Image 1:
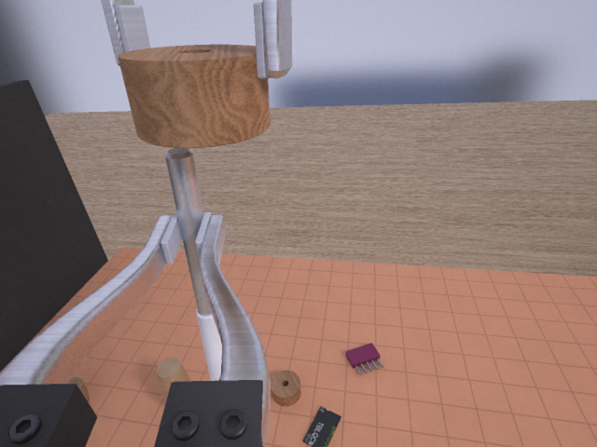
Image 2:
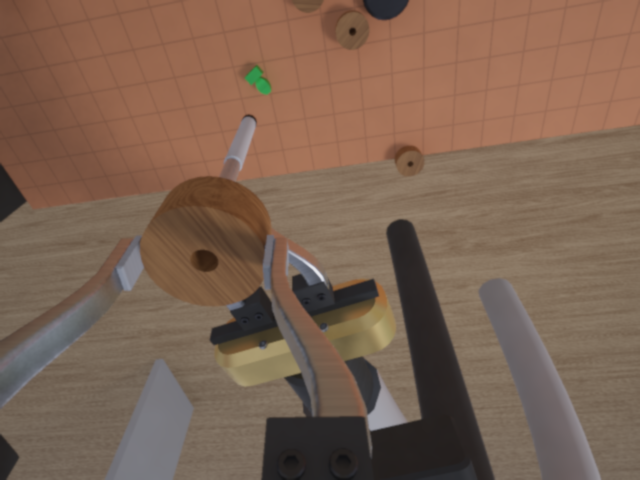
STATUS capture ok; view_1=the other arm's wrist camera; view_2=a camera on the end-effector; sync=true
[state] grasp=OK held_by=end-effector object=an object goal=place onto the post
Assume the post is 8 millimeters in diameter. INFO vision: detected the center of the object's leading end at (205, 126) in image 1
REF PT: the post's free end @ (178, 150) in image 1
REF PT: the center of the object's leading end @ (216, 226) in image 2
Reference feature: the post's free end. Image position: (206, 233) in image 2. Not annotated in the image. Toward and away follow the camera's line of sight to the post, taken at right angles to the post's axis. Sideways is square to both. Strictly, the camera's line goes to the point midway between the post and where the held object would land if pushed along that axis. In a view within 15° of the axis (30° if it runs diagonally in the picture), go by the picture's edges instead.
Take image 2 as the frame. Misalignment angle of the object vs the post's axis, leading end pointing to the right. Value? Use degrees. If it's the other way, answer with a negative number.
0.0
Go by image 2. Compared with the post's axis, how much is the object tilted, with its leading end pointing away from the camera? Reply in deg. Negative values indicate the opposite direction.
0.0
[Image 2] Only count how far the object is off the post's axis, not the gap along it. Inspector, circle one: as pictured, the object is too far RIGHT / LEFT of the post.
Right
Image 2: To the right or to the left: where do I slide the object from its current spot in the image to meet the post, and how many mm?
To the left, 2.5 mm
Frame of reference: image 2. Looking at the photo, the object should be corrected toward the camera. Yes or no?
No
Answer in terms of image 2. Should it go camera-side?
No.
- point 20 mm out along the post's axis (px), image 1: (164, 77)
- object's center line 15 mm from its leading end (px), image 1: (197, 70)
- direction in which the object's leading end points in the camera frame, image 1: [0.02, 0.85, 0.53]
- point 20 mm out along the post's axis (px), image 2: (193, 267)
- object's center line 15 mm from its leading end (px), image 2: (207, 251)
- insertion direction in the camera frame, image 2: [-0.01, -0.56, 0.83]
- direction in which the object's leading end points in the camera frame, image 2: [-0.01, -0.56, 0.83]
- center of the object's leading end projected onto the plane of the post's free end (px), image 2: (219, 217)
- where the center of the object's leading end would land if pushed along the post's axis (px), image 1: (208, 145)
